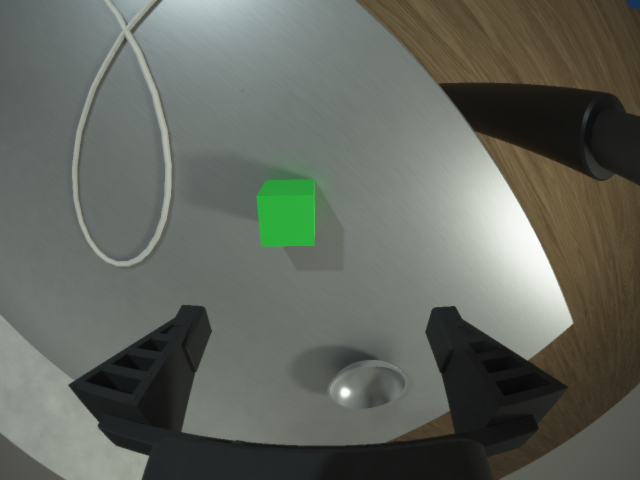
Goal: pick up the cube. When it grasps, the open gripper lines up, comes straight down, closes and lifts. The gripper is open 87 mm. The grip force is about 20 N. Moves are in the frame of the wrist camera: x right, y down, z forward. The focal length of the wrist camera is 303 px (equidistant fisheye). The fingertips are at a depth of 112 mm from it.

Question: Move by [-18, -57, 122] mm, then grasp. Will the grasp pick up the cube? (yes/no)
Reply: yes
